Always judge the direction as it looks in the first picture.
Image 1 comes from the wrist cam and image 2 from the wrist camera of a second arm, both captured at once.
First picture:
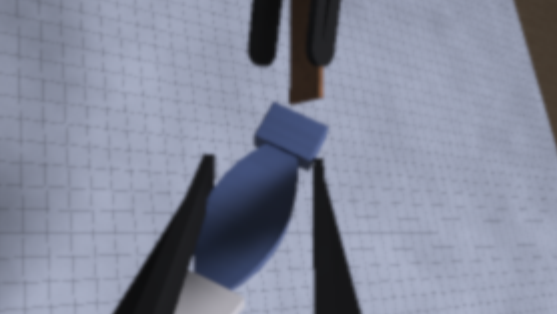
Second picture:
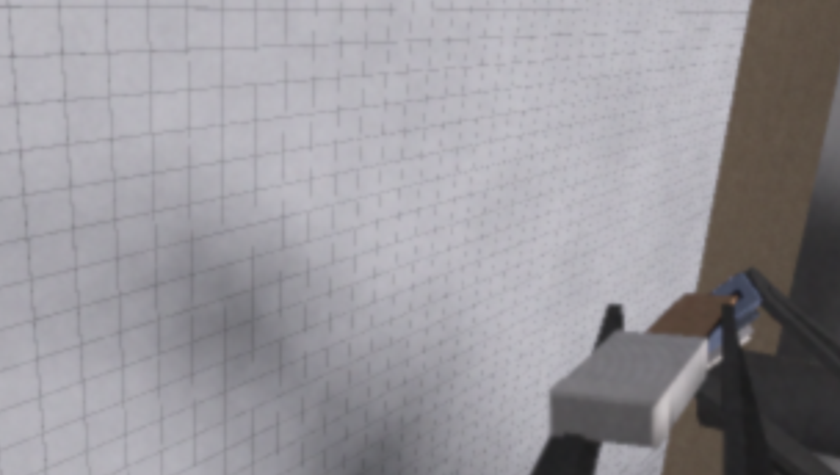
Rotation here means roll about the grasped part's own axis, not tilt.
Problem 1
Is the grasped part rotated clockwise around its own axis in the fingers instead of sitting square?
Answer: Yes
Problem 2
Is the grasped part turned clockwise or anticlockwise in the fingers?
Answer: Clockwise
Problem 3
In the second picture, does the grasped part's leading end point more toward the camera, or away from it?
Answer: Toward
